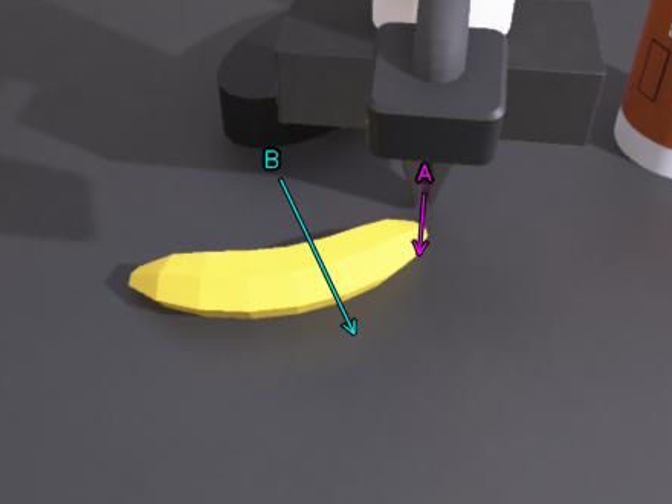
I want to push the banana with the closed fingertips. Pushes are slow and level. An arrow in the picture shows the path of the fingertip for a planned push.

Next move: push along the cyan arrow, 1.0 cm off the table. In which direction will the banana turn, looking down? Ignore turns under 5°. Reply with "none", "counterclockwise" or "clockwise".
clockwise

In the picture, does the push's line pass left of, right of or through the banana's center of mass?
Right of it

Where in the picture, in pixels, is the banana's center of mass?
[289, 272]

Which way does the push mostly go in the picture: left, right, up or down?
down

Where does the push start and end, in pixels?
From [280, 179] to [354, 333]
